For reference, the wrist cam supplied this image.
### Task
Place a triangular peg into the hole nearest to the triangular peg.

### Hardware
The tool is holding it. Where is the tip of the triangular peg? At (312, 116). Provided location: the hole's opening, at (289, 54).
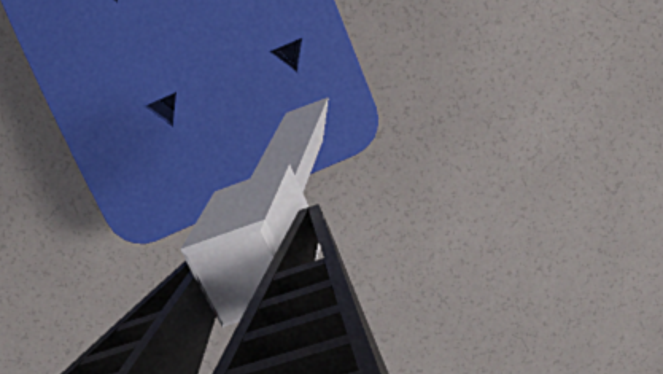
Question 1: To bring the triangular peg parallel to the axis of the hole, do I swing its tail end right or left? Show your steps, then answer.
Tip at (312, 116)
50 mm back along its center line: (273, 203)
If it were straight, that would be at (336, 180)
The difference has a component of 63.4 px left
At about 5.65 px/mm, that's 63.4 / 5.65 = 11.2 mm
Its tail end leans asin(11.2 / 50) = 13° that way, so its tip points right
Answer: right
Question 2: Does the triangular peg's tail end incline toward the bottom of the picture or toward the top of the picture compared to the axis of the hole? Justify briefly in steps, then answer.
Tip at (312, 116)
50 mm back along its center line: (273, 203)
If it were straight, that would be at (336, 180)
The difference has a component of 20.7 px toward the bottom of the picture
At about 5.41 px/mm, that's 20.7 / 5.41 = 3.8 mm
Its tail end leans asin(3.8 / 50) = 4° that way, so its tip points toward the top of the picture
Answer: down
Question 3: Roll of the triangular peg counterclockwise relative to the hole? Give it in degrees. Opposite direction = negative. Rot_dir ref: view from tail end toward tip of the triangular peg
1
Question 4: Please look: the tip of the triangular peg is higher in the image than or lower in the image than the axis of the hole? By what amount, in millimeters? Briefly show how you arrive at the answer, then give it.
Tip at (312, 116), hole at (289, 54)
Gap along the axis ≈ 67.7 mm
Pushed straight in, it lands at (294, 66)
Its miss has a component of 12.8 px toward the bottom of the picture
Scale that way ≈ 3.23 px/mm
Offset = 12.8 / 3.23 = 4.0 mm
Answer: 4.0 mm lower
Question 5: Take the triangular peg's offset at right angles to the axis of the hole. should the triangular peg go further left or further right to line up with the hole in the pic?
further left
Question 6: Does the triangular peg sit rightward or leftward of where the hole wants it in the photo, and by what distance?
Rightward, 1.3 mm
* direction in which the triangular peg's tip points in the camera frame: [0.00, -0.41, 0.91]
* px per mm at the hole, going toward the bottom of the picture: 3.2
